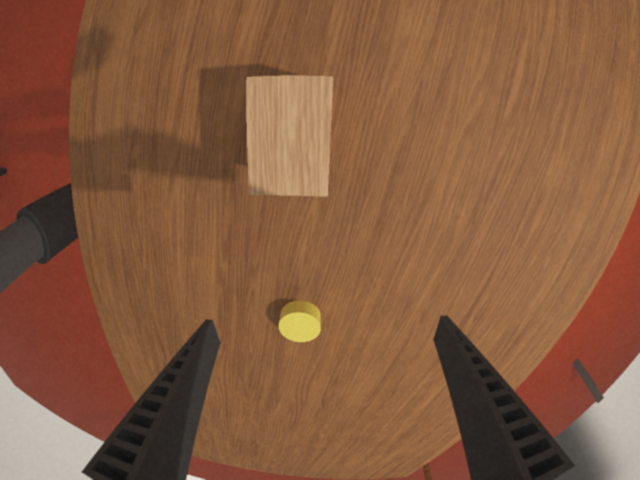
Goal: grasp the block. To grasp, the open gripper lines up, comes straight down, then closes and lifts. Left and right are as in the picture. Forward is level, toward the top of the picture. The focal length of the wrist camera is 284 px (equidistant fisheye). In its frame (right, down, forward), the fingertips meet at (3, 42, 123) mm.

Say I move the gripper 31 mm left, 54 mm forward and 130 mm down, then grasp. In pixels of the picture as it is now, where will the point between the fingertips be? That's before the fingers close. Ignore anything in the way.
(285, 156)

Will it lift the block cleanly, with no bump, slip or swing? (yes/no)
yes

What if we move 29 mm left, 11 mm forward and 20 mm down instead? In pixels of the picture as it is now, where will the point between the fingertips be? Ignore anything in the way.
(266, 287)

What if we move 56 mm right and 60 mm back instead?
(415, 396)

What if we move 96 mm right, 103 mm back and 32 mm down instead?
(440, 386)

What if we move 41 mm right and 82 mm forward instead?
(450, 150)

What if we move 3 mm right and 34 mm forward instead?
(334, 272)

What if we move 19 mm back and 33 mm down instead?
(325, 315)

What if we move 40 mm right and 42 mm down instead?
(394, 281)

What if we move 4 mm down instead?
(326, 329)
